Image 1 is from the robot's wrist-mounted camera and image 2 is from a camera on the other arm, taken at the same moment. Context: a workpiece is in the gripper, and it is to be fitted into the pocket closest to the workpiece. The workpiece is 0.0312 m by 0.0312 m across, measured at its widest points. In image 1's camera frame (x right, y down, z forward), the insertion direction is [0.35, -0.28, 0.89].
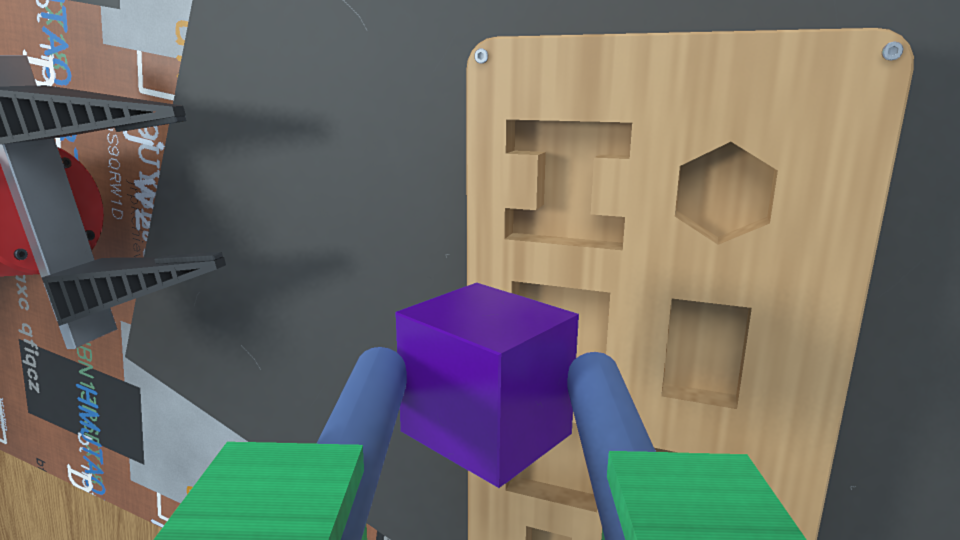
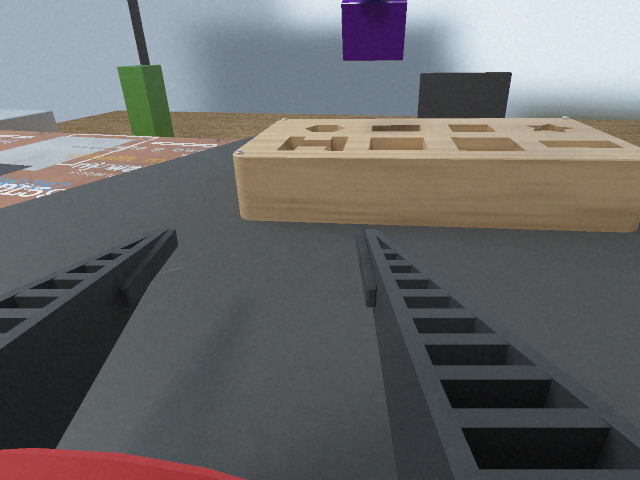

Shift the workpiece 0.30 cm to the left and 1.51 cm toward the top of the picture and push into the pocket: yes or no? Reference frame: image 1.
No. That move goes the wrong way. Tilt the workpiece's rear end 21.7° to the right, pivoting on its leading end. Shift the workpiece 0.30 cm to the left and 1.51 cm toward the bottom of the picture. Then slide it straight in.
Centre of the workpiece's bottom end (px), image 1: [523, 355]
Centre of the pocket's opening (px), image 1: [557, 333]
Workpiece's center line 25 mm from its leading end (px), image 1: [453, 392]
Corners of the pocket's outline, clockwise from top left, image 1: [511, 280], [610, 292], [603, 385], [509, 369]
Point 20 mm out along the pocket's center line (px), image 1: [542, 357]
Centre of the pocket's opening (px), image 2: [397, 143]
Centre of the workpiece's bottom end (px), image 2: [374, 48]
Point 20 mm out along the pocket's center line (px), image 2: [399, 108]
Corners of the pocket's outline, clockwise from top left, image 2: [370, 137], [423, 137], [428, 150], [368, 149]
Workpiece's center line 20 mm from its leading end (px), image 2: [375, 8]
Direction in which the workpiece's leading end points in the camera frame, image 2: [0.07, 0.68, 0.73]
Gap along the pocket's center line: 5.12 cm
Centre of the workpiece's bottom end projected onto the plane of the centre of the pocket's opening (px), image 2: [372, 142]
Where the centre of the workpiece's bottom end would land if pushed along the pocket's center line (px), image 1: [568, 291]
